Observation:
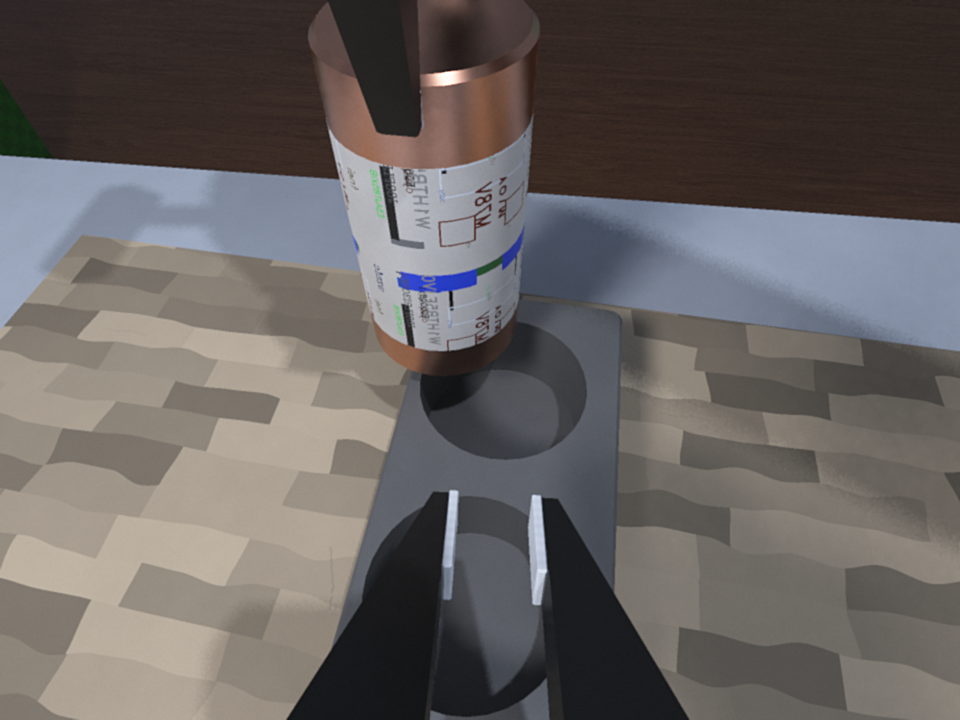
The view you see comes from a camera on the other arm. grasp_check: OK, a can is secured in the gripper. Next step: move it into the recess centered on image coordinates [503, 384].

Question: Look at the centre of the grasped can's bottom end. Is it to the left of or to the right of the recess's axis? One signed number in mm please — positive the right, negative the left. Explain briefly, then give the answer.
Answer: Leading end at x=445, y=320, recess at x=503, y=384
Gap along the axis ≈ 7.5 mm
Pushed straight in, it lands at x=446, y=330
Its miss has a component of 56.1 px to the left
Scale that way ≈ 2.25 px/mm
Offset = 56.1 / 2.25 = 24.9 mm
Final answer: -24.9
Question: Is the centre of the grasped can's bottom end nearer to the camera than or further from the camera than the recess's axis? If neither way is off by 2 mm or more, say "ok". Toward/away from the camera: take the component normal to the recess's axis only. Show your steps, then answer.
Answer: Leading end at x=445, y=320, recess at x=503, y=384
Gap along the axis ≈ 7.5 mm
Pushed straight in, it lands at x=446, y=330
Its miss has a component of 54.1 px further from the camera
Scale that way ≈ 1.81 px/mm
Offset = 54.1 / 1.81 = 29.9 mm
Final answer: further
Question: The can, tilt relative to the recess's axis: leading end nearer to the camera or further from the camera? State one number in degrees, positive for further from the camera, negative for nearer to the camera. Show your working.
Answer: If it were straight, the can would be seen about 40° from end-on
It's seen about 40° from end-on
Its upper end leans 40 - 40 = 0°
Final answer: 0
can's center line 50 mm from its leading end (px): x=439, y=235
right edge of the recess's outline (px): x=586, y=383
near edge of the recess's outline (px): x=506, y=459
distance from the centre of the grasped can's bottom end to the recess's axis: 39.0 mm
